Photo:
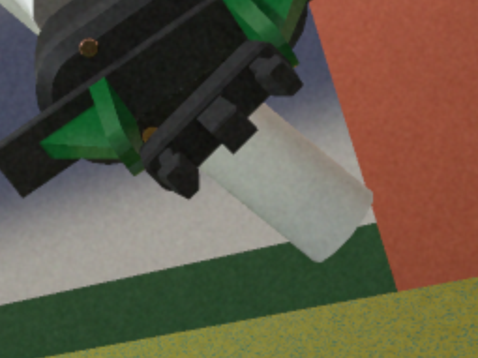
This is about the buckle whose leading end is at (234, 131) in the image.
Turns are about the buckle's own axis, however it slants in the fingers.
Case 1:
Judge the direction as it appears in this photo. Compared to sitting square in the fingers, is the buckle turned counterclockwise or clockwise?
counterclockwise
